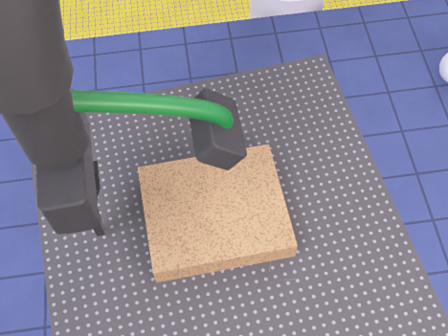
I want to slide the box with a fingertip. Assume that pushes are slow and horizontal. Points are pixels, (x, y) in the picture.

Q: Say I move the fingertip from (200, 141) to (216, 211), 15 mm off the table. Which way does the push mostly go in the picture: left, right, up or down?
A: down

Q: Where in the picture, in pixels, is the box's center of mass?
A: (214, 210)

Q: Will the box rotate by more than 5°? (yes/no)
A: no
